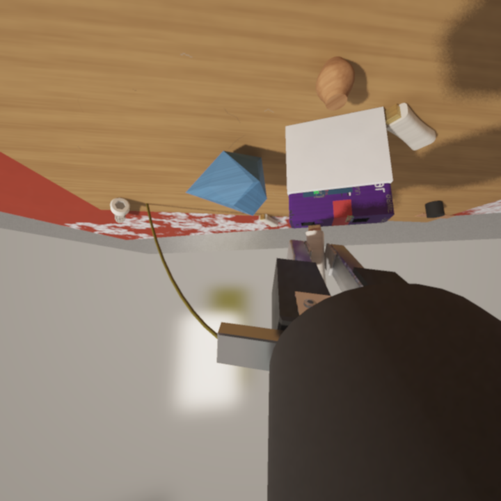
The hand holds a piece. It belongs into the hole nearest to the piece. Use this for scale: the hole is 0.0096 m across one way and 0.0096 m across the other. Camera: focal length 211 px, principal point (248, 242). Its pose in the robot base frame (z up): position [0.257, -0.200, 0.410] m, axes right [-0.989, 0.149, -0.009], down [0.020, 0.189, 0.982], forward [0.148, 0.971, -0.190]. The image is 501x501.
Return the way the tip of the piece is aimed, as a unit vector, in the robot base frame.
[0.00, 0.00, -1.00]
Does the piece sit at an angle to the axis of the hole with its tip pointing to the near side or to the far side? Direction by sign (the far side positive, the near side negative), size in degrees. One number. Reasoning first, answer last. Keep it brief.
If it were straight, the piece would be seen about 75° from end-on
It's seen about 75° from end-on
Its back end leans 75 - 75 = 0°
Answer: 0
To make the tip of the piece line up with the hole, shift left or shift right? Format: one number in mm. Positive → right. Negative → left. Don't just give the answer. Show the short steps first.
Tip at (314, 226), hole at (307, 224)
Gap along the axis ≈ 1.9 mm
Pushed straight in, it lands at (314, 224)
Its miss has a component of 6.6 px right
Scale that way ≈ 1.38 px/mm
Offset = 6.6 / 1.38 = 4.8 mm
Answer: -4.8
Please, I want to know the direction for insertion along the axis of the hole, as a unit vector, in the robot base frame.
[0.00, 0.00, -1.00]
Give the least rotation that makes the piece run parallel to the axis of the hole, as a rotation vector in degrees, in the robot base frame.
[0, 0, 0]
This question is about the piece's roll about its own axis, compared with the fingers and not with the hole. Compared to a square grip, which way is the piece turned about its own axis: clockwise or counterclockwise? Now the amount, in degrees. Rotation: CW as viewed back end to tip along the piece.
Hard to tell from this view: somewhere between 13 degrees counterclockwise and 53 degrees counterclockwise. I'd look again from closer, or from another side.
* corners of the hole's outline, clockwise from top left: (301, 222), (314, 221), (314, 225), (301, 226)
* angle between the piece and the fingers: 60 degrees
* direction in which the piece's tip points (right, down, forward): [0.01, -0.98, 0.19]
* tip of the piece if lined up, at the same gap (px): (308, 226)
